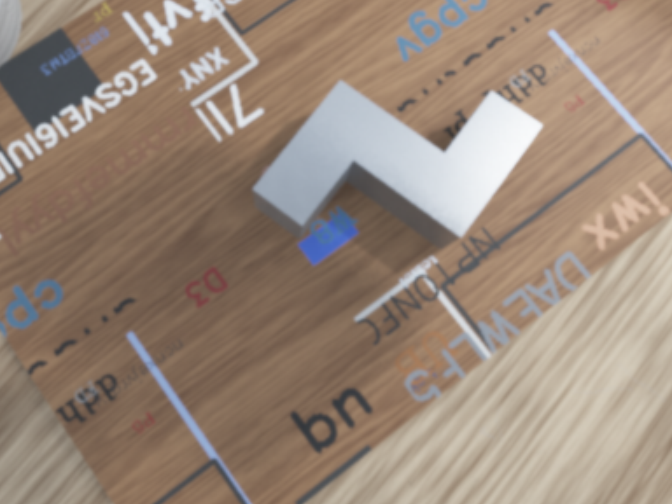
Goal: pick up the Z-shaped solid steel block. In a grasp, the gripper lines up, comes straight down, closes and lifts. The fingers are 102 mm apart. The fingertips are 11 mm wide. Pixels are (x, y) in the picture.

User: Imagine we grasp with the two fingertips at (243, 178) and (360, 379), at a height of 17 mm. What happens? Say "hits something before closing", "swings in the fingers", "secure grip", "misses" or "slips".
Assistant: slips
